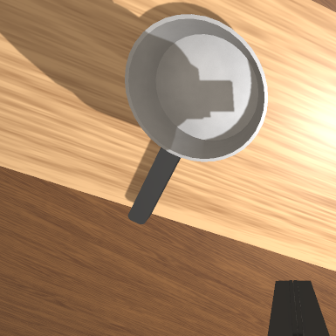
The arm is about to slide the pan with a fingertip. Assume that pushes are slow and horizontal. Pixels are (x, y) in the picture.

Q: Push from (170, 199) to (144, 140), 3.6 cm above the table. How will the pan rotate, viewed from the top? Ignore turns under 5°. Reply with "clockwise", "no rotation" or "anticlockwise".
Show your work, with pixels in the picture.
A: In the picture, it goes mostly up.
The center of mass is at (201, 98). Projected to the push's height, it's at (197, 101).
The push's line passes left of the center of mass.
Pushing up, left of the center of mass, turns it clockwise.
Answer: clockwise
